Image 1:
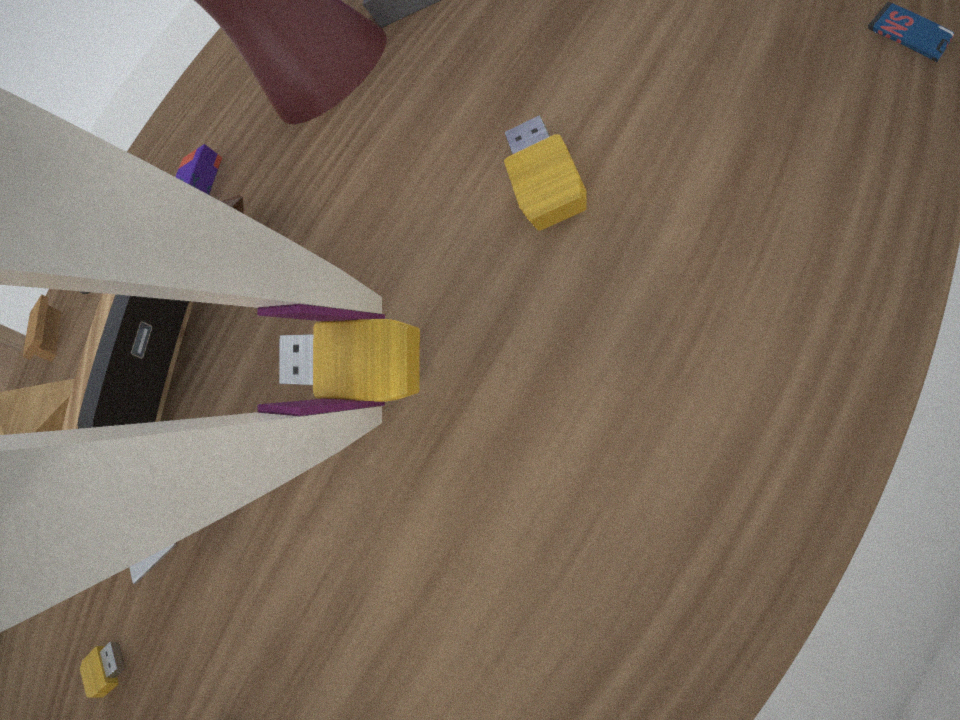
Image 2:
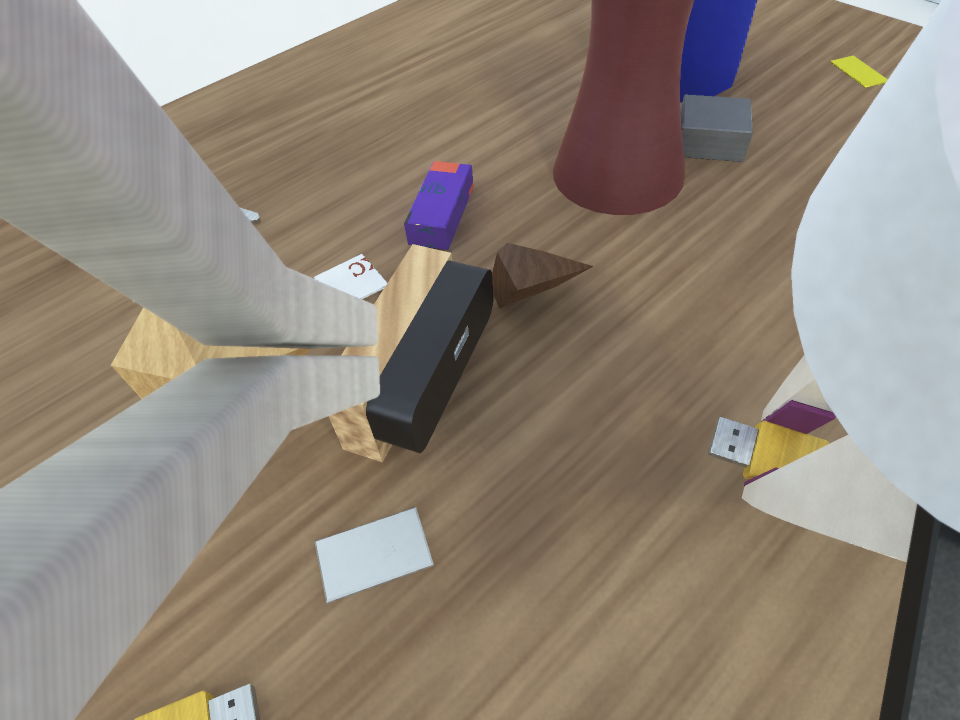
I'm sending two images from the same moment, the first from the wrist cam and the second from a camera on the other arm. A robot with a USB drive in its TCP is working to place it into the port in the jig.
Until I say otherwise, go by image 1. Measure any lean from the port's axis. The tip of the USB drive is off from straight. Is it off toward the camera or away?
toward

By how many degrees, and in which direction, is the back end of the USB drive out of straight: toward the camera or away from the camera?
6°, away from the camera

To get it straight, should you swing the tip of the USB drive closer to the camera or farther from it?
farther

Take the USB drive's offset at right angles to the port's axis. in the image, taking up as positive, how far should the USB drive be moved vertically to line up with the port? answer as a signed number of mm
+9.1 mm

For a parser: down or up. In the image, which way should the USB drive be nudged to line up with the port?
up

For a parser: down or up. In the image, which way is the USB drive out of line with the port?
down

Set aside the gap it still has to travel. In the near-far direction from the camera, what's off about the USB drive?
It's too near the camera.

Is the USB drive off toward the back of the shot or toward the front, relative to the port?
Toward the front

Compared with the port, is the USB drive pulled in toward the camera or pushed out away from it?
Pulled in

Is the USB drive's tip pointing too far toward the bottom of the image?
No

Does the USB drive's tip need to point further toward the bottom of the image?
Yes

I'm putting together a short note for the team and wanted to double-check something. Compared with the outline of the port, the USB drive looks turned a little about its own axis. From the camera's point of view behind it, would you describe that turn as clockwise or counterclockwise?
Counterclockwise

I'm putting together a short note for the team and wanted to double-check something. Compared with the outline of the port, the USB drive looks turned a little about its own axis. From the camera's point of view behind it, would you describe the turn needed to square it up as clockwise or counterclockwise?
Clockwise

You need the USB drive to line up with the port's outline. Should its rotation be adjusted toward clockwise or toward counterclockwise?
It should be adjusted toward clockwise.
